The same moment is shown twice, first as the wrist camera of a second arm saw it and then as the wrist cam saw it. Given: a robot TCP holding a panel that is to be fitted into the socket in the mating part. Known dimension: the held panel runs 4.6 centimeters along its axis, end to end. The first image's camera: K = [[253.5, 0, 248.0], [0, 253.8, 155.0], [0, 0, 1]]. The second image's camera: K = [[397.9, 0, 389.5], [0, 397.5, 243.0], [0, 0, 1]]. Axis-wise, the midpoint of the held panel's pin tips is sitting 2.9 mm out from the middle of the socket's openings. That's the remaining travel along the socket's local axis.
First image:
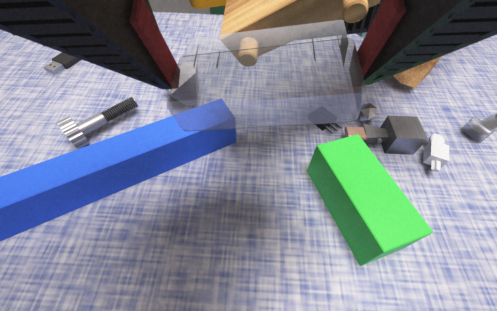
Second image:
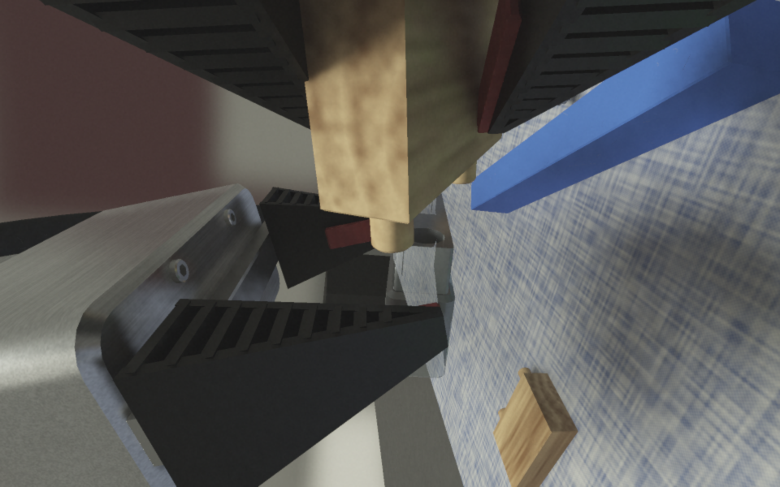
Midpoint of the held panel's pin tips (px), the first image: (294,39)
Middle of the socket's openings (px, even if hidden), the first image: (264,43)
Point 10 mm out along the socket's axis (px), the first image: (265,26)
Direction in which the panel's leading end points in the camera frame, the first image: [-0.08, 0.91, -0.42]
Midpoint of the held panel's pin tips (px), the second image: (432,206)
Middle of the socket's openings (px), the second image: (422,204)
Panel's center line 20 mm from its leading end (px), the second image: (433,111)
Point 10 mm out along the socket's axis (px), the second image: (425,163)
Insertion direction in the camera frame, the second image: [-0.05, 0.91, 0.41]
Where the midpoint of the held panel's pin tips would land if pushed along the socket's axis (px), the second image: (431,219)
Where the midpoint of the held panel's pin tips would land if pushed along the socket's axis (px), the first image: (295,45)
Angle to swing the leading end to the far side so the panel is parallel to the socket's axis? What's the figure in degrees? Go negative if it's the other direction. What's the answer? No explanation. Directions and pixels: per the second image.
-3
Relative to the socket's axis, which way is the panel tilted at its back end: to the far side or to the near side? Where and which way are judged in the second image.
Near side
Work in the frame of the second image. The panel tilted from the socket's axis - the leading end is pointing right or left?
Right
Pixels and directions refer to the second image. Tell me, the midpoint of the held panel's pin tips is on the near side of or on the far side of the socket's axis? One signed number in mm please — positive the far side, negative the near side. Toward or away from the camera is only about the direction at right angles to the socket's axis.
-10
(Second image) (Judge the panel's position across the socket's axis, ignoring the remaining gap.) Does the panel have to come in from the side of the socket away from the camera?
No
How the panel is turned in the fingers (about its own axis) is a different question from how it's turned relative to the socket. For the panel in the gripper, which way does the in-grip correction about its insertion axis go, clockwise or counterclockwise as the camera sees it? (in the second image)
counterclockwise
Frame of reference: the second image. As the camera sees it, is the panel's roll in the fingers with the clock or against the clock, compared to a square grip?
with the clock
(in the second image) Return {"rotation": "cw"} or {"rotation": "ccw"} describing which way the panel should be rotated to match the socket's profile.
{"rotation": "ccw"}
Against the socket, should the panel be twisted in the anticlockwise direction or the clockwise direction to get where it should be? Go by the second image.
anticlockwise
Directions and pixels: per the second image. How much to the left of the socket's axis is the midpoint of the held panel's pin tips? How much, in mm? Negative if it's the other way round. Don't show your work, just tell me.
-3
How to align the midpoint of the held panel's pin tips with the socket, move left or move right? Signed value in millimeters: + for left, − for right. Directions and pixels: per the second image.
+3
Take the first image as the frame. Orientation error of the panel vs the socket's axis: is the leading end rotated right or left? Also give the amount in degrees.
2 deg left
